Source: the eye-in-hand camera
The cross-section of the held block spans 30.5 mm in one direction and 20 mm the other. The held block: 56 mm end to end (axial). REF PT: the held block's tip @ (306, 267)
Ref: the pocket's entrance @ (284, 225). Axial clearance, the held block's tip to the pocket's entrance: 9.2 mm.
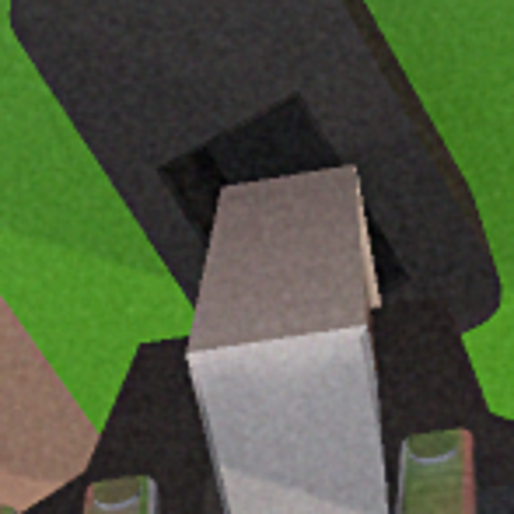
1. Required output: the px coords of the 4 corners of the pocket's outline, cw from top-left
(163, 171), (295, 98), (403, 278), (274, 344)

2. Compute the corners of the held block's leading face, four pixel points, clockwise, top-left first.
(229, 189), (349, 169), (381, 341), (266, 359)

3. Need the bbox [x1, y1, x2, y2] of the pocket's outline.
[163, 98, 403, 344]

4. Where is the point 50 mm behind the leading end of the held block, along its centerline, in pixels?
(301, 436)

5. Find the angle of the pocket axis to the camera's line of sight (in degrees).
21°

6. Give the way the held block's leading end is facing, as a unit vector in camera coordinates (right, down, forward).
[0.04, -0.35, 0.94]

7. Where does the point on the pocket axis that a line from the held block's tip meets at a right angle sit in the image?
(282, 247)

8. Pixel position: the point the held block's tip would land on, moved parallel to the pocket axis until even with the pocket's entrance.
(307, 244)

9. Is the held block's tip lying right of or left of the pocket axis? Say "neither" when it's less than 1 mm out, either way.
Right

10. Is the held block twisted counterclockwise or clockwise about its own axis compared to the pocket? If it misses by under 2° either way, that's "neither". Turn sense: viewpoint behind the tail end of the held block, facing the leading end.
Clockwise

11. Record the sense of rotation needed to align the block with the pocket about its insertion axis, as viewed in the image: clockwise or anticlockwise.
anticlockwise

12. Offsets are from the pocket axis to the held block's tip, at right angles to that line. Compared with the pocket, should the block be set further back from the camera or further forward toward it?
Further forward

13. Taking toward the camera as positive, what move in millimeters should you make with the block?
3.0 mm
